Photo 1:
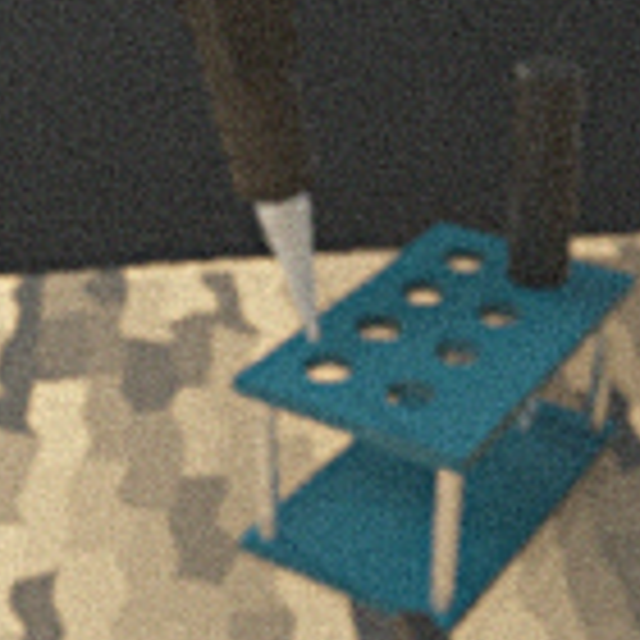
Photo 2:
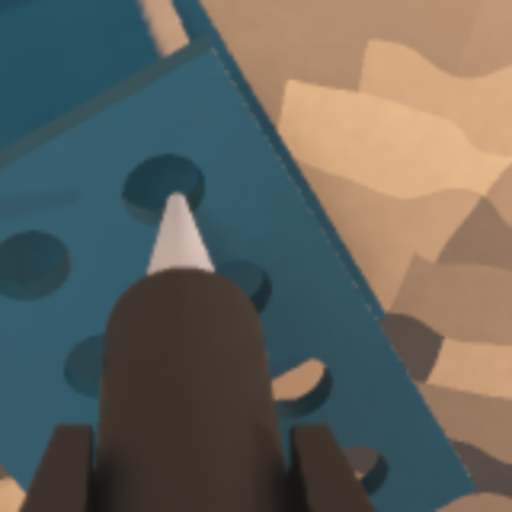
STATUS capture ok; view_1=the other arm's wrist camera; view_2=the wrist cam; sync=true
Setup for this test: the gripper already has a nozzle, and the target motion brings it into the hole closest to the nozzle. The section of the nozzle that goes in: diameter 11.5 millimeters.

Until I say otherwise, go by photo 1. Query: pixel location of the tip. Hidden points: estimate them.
(314, 337)
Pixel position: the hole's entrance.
(329, 365)
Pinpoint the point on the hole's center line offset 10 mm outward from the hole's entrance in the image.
(328, 328)
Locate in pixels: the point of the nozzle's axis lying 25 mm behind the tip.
(296, 258)
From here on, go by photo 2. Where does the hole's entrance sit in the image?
(164, 190)
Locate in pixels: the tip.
(176, 201)
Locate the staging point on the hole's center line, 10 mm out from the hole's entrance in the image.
(178, 230)
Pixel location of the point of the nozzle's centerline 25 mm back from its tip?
(179, 265)
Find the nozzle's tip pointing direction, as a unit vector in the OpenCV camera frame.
[0.00, -0.21, 0.98]
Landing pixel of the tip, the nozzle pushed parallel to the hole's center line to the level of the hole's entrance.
(164, 168)
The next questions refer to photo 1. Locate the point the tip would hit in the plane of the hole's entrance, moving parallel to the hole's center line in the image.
(314, 369)
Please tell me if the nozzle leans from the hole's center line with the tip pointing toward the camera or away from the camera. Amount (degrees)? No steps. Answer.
16.6 degrees away
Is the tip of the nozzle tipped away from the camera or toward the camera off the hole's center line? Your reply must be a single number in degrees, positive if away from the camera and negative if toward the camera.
+16.6
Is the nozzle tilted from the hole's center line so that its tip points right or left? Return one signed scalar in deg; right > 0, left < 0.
+8.4
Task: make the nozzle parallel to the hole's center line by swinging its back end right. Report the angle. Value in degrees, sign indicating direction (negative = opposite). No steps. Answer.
+8.4
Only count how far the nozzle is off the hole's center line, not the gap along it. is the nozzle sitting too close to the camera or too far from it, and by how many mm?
too close to the camera, 1.7 mm
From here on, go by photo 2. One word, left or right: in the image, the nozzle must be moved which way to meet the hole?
left
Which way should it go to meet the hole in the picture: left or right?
Left
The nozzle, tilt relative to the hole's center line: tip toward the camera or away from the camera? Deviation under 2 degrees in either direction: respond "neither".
Away
